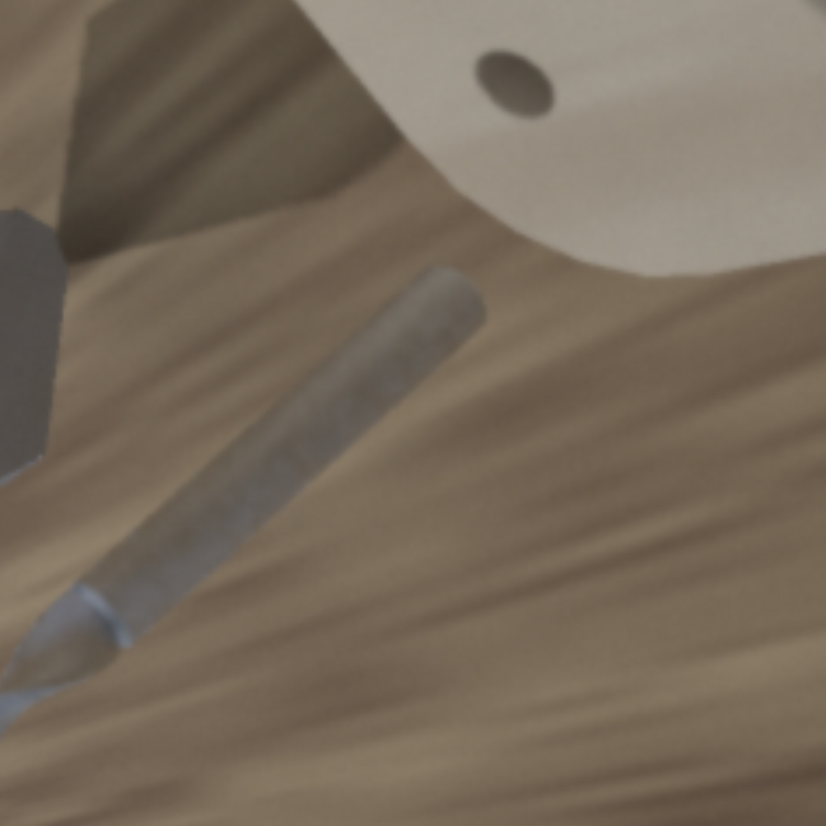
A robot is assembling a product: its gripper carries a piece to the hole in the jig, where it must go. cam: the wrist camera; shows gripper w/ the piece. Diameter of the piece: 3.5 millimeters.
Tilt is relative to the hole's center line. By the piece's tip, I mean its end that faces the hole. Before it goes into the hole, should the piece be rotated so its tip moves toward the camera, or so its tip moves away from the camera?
It should be rotated so its tip moves away from the camera.
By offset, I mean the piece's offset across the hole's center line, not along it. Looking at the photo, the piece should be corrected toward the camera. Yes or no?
Yes
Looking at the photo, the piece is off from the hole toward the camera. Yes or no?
No
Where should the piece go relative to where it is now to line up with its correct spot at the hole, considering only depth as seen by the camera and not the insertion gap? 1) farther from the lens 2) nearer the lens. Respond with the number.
2
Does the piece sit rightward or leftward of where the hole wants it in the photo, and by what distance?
Rightward, 3.9 mm
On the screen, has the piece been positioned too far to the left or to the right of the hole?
It has been positioned too far to the right.
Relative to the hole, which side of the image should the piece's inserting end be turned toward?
Left
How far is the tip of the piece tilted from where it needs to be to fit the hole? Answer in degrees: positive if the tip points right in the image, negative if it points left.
+7°
